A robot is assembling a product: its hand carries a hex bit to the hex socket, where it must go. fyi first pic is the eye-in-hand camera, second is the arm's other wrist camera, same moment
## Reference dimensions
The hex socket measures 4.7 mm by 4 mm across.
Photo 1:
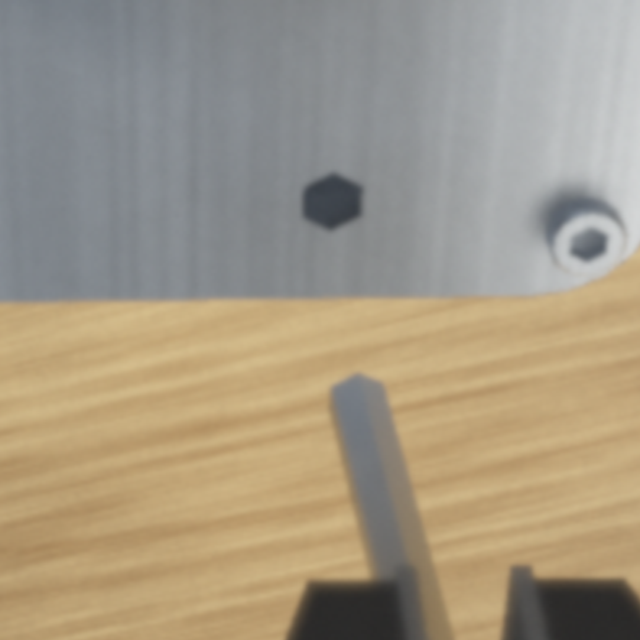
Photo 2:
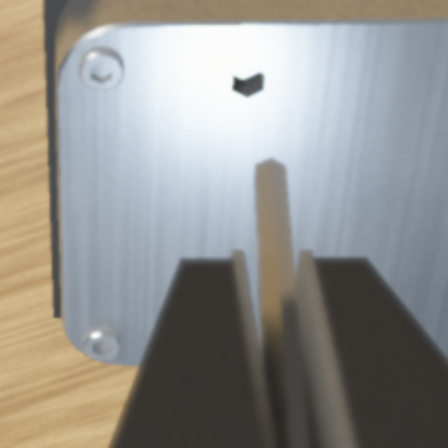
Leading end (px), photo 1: [355, 393]
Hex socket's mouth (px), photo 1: [332, 202]
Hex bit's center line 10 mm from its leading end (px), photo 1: [385, 508]
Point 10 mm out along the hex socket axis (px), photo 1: [344, 282]
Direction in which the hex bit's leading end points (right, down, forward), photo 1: [-0.11, -0.69, 0.72]
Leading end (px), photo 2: [269, 171]
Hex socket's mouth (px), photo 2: [248, 82]
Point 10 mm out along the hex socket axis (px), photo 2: [257, 131]
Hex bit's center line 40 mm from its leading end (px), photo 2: [285, 428]
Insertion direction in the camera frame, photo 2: [-0.01, -0.62, 0.79]
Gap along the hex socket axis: 0.0197 m
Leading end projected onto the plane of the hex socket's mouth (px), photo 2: [249, 70]
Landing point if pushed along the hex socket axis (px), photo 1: [331, 224]

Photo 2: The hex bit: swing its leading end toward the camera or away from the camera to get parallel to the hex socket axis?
Toward

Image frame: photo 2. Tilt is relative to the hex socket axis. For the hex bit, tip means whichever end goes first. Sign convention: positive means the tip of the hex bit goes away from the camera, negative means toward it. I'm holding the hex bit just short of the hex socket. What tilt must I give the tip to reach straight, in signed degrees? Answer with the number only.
-7

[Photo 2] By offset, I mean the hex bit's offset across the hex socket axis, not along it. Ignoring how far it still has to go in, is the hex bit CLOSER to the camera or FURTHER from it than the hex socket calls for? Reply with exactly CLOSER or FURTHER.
CLOSER
